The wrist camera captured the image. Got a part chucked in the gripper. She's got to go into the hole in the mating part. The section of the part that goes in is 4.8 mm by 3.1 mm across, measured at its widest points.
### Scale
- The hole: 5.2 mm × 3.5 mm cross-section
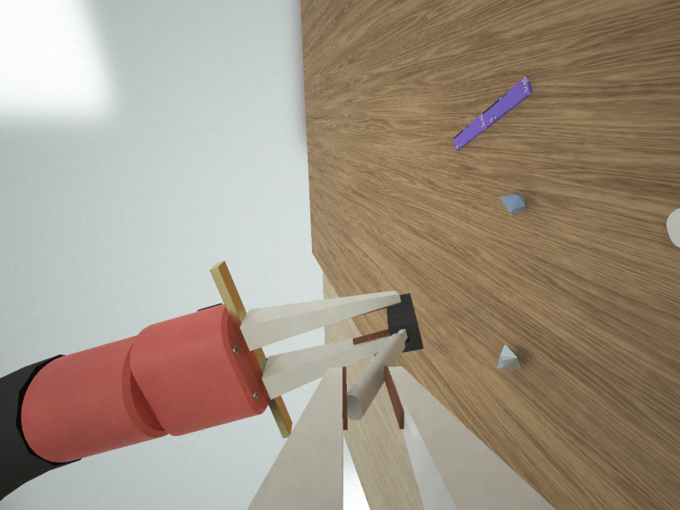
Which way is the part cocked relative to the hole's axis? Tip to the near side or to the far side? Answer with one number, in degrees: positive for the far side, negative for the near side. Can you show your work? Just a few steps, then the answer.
Tip at [403, 333]
50 mm back along its center line: [376, 373]
If it were straight, that would be at [414, 400]
The difference has a component of 24.1 px to the near side
At about 1.99 px/mm, that's 24.1 / 1.99 = 12.1 mm
Its tail end leans asin(12.1 / 50) = 14° that way, so its tip points to the far side
Answer: 14
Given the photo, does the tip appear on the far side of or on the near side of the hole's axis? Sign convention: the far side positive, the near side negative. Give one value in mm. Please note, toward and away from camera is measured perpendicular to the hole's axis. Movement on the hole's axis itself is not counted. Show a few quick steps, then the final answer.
Tip at [403, 333], hole at [406, 338]
Gap along the axis ≈ 4.2 mm
Pushed straight in, it lands at [403, 329]
Its miss has a component of 9.4 px to the near side
Scale that way ≈ 1.53 px/mm
Offset = 9.4 / 1.53 = 6.1 mm
Answer: -6.1
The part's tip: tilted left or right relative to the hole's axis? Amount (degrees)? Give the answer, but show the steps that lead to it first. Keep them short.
Tip at [403, 333]
50 mm back along its center line: [376, 373]
If it were straight, that would be at [414, 400]
The difference has a component of 33.7 px left
At about 2.43 px/mm, that's 33.7 / 2.43 = 13.9 mm
Its tail end leans asin(13.9 / 50) = 16° that way, so its tip points right
Answer: Right, 16°
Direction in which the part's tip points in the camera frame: [0.41, -0.12, 0.90]
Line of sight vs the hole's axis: 33°
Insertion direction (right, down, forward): [0.10, -0.32, 0.94]
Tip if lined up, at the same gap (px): [406, 342]
